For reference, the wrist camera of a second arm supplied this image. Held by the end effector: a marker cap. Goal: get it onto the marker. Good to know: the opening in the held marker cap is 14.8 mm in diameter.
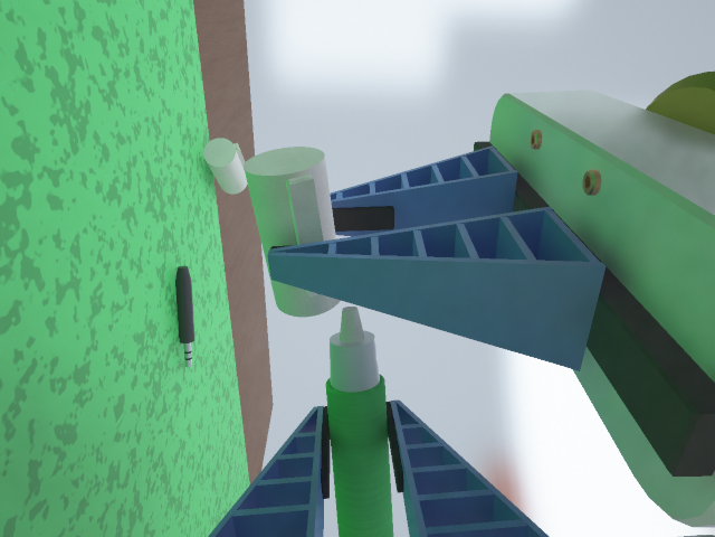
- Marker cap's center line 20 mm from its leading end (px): [297, 232]
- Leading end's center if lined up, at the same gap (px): [348, 294]
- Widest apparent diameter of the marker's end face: 15 px
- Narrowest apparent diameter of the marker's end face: 5 px
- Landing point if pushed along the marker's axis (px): [311, 310]
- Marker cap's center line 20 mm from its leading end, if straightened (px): [303, 223]
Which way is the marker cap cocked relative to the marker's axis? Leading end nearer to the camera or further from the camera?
Further
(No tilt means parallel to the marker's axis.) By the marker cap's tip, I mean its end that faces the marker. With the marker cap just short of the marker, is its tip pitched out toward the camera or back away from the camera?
Back away from the camera
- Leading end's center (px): [309, 296]
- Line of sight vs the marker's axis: 73 degrees
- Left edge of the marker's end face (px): [342, 309]
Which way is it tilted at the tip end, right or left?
right
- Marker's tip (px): [349, 308]
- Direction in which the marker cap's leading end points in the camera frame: [0.10, 0.84, 0.54]
